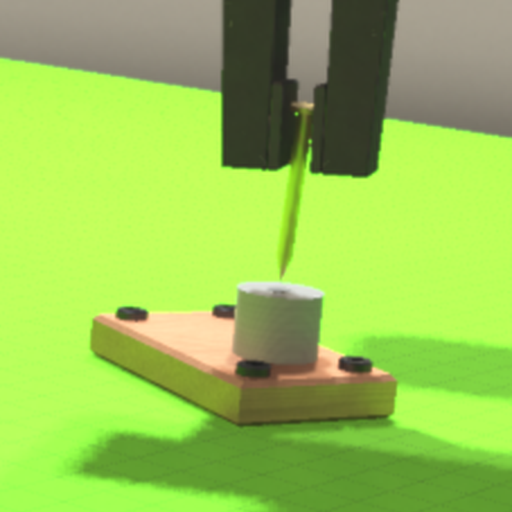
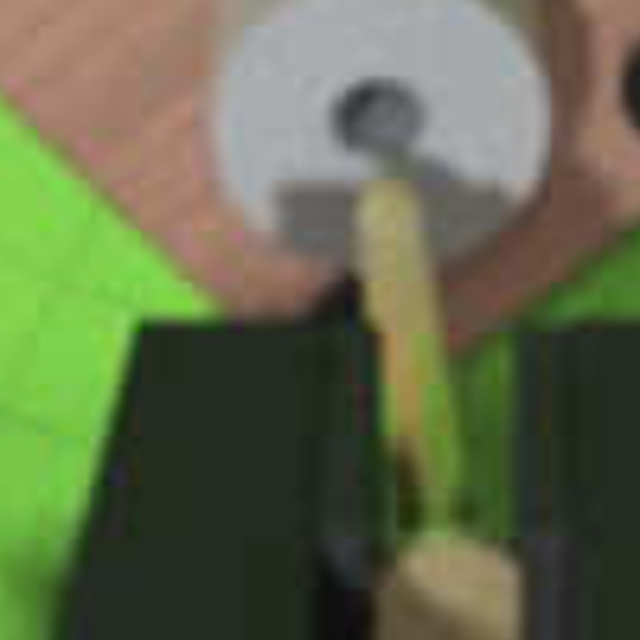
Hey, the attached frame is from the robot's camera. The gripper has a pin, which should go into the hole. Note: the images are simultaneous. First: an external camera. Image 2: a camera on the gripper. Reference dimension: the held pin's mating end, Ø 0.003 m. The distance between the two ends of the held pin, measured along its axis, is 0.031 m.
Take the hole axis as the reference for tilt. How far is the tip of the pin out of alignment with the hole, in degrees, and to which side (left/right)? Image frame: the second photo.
3 degrees, left
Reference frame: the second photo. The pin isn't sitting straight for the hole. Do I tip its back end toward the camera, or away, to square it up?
Toward
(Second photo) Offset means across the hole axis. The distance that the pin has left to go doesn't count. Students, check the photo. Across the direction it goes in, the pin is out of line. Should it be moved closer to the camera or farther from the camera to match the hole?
Closer
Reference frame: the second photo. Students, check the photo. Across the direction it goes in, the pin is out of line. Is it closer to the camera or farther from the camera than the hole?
Farther
